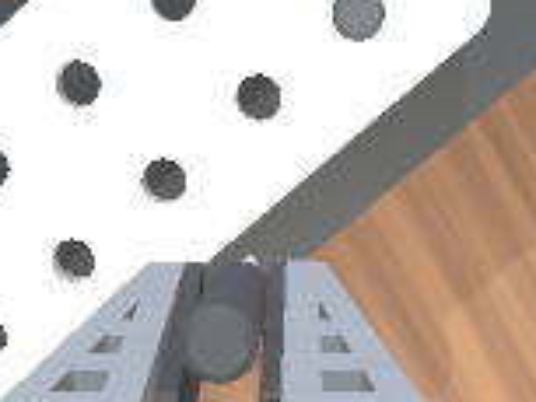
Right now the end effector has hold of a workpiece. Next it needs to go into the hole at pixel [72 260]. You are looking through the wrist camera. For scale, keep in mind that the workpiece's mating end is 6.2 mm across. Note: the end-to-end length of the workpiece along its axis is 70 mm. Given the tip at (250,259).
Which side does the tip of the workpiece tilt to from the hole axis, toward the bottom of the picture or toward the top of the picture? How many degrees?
down, 6°
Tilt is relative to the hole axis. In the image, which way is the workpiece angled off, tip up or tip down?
Tip down
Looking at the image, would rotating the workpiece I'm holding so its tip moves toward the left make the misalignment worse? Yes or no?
Yes
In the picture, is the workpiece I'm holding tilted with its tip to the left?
Yes
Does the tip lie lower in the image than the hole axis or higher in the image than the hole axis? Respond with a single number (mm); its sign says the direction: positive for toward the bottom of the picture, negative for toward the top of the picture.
-7.1
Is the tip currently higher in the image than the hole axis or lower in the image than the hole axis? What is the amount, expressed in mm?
higher, 7.1 mm
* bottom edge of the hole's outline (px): (73,283)
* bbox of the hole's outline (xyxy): [50, 238, 95, 283]
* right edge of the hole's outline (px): (95,261)
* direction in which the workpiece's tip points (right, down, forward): [0.00, -0.14, 0.99]
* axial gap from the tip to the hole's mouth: 29.9 mm
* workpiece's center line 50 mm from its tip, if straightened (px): (211,356)
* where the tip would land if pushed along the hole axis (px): (265,223)
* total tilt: 6°
